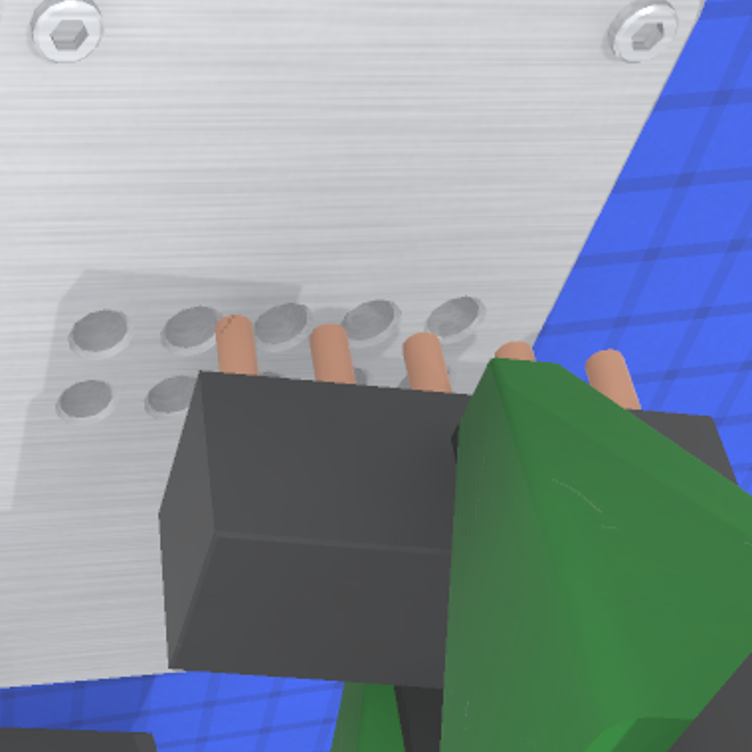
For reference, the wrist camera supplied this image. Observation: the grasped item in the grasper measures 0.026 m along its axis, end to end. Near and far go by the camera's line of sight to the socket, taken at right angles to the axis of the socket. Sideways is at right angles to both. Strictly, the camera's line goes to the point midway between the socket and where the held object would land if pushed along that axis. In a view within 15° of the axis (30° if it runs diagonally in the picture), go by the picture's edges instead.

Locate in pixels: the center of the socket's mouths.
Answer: (271, 361)

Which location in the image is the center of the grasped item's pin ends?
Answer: (406, 379)

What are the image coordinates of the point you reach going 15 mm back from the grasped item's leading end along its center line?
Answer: (435, 513)

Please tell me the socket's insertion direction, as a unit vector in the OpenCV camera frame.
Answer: [-0.19, -0.77, 0.61]

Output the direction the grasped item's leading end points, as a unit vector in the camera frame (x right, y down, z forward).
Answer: [0.00, -0.78, 0.63]

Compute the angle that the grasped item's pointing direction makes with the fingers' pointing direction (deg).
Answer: 0.0

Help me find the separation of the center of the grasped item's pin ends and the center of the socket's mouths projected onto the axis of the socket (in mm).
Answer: 5.0

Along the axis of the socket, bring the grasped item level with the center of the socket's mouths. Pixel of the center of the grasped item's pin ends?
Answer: (387, 340)

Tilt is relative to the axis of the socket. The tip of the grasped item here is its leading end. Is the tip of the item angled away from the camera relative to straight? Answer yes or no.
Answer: yes

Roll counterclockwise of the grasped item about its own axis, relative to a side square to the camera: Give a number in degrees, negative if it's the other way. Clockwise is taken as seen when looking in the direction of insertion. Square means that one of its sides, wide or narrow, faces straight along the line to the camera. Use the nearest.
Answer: -25.8

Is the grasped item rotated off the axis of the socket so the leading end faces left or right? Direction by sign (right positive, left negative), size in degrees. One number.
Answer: 9.4

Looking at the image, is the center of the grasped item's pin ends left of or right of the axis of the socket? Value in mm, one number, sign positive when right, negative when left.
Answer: 9.8

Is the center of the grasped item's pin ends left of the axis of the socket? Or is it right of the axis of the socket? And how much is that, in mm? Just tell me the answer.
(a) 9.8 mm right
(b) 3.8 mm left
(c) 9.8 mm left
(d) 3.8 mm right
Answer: a
